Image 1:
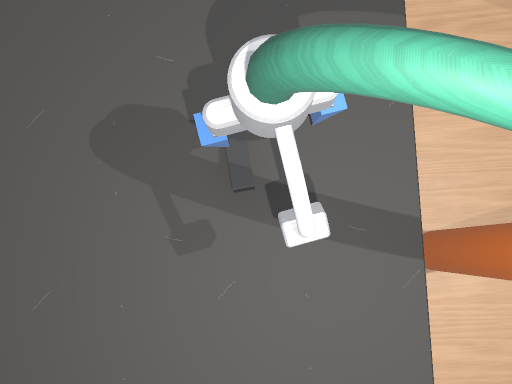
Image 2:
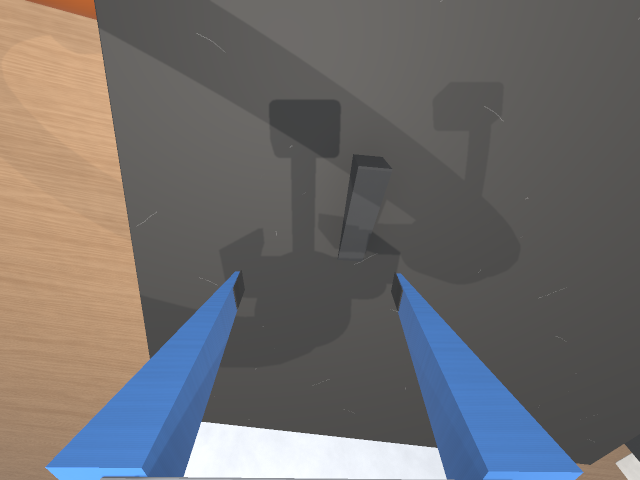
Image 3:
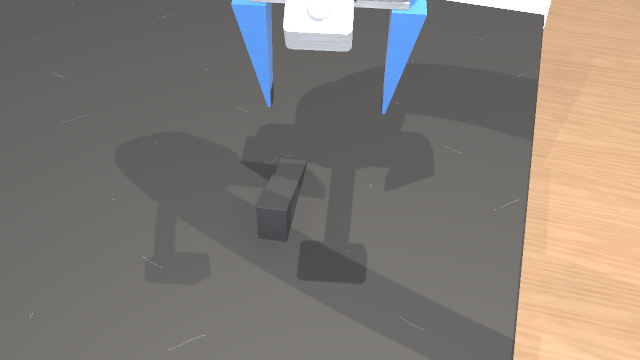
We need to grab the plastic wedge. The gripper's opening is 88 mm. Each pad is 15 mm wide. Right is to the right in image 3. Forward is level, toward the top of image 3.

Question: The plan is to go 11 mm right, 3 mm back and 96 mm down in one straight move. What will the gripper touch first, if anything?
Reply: The plastic wedge
